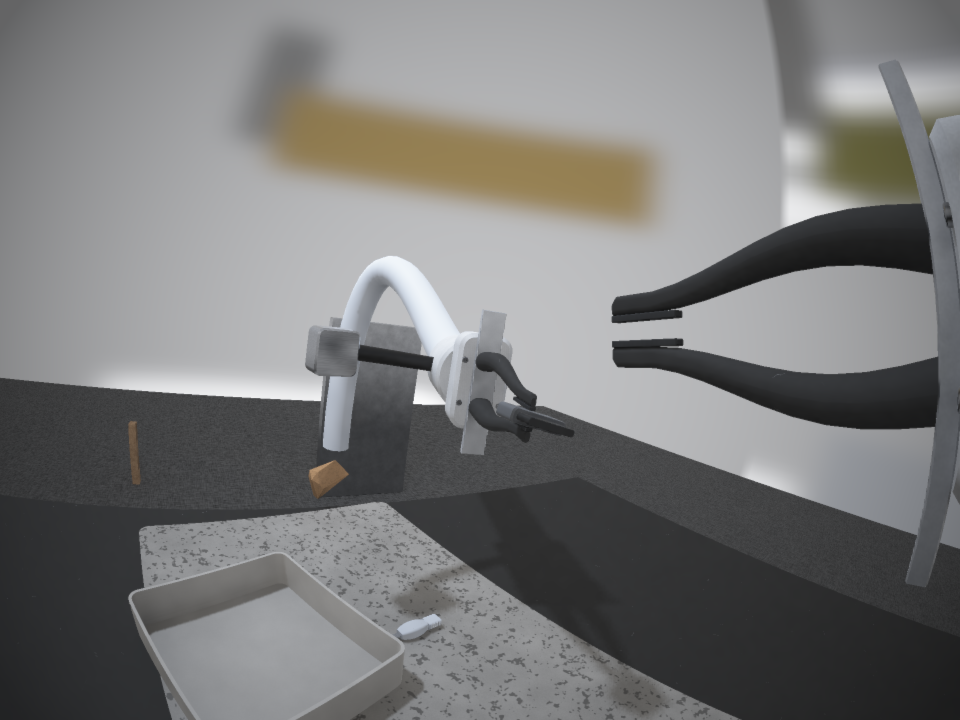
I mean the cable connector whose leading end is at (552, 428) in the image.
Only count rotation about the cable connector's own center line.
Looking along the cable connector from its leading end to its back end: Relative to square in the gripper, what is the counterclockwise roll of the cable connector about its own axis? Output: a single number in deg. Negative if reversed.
-13
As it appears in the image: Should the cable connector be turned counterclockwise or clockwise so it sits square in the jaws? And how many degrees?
Counterclockwise, 13°
